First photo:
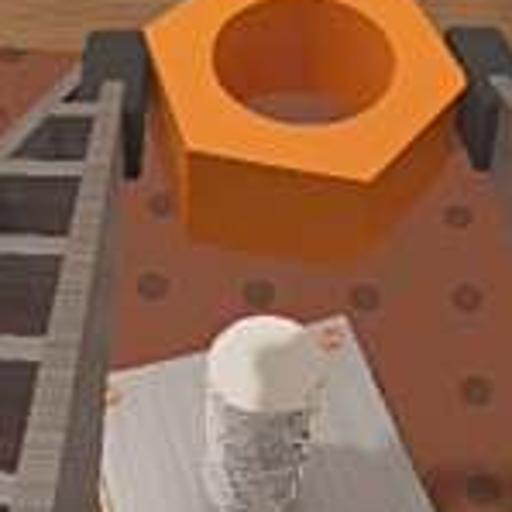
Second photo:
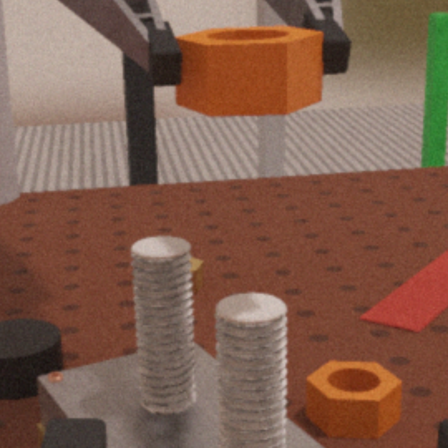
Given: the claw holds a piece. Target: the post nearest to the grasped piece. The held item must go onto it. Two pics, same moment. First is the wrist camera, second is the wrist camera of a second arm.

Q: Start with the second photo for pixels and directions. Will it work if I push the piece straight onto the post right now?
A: Yes. It's lined up and straight, so guide it straight on.
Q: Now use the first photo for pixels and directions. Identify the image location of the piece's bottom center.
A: (293, 153)
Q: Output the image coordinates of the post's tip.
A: (267, 363)
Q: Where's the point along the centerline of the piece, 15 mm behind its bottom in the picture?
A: (302, 68)
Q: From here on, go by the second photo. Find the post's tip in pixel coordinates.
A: (250, 305)
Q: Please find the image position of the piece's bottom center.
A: (248, 103)
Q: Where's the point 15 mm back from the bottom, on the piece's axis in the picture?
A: (247, 43)
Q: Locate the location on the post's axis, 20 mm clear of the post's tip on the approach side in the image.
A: (249, 236)
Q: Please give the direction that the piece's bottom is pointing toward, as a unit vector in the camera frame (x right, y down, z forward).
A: [0.04, 0.93, 0.36]
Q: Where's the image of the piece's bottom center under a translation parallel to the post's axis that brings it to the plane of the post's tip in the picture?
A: (250, 305)
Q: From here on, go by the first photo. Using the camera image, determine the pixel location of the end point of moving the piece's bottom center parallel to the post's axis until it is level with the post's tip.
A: (267, 362)
